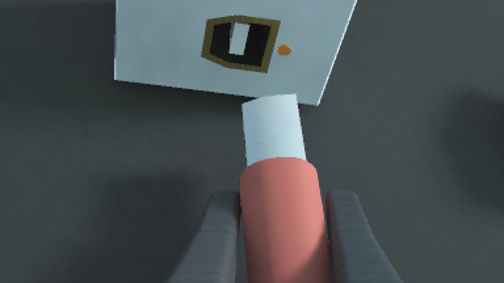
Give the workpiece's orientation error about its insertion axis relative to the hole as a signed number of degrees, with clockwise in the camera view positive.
-11°

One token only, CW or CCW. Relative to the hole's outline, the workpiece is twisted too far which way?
CCW

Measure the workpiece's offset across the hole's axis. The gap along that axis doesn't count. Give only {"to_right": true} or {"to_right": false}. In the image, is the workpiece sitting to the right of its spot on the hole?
{"to_right": true}

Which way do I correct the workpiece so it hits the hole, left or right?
left

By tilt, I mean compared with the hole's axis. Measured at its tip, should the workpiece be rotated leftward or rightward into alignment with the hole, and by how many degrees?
Rightward, 6°

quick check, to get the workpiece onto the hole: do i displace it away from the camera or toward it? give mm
toward the camera, 1.5 mm
